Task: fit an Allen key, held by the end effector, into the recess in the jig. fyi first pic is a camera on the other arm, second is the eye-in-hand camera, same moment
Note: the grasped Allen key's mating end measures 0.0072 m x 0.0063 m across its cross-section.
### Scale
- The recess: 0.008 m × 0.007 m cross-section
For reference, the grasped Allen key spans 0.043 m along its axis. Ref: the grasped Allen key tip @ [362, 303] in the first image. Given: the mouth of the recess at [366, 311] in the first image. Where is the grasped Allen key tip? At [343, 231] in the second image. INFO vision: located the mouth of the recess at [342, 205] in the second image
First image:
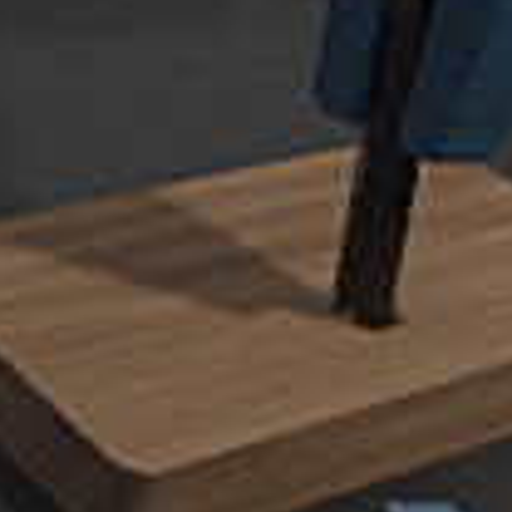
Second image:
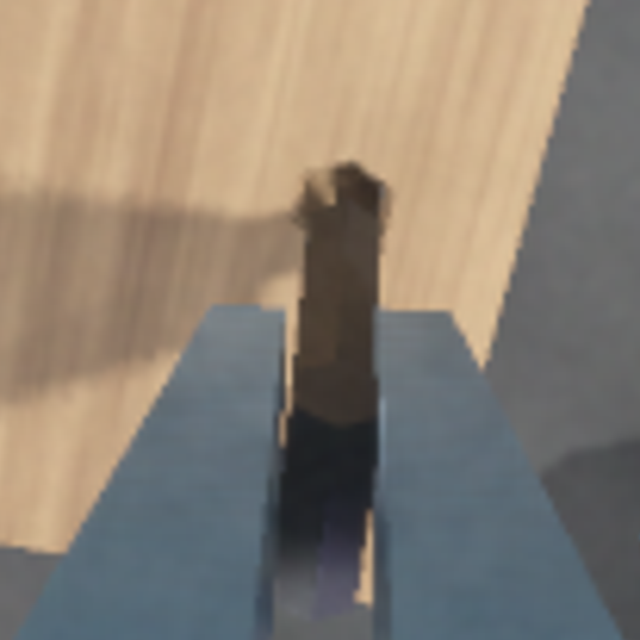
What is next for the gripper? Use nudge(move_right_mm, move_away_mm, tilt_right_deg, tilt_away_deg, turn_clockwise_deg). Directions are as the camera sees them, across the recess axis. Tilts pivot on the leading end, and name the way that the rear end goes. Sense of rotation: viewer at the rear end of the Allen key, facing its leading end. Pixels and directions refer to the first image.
nudge(0.7, 1.4, 1, -1, 4)

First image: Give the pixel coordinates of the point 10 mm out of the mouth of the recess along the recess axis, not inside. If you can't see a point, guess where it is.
[381, 236]

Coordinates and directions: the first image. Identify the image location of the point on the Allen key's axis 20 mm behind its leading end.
[390, 146]

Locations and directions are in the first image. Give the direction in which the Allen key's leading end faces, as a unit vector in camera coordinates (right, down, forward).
[-0.10, 0.89, 0.45]

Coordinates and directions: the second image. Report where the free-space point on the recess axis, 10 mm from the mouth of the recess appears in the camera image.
[339, 273]

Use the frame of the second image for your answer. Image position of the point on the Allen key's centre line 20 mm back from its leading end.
[332, 375]

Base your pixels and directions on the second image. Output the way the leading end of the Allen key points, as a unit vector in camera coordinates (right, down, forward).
[0.05, -0.47, 0.88]

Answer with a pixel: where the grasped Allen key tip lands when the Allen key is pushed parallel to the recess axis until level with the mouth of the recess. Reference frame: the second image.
[344, 220]

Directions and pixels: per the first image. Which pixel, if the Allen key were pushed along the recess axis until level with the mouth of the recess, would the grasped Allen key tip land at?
[359, 315]
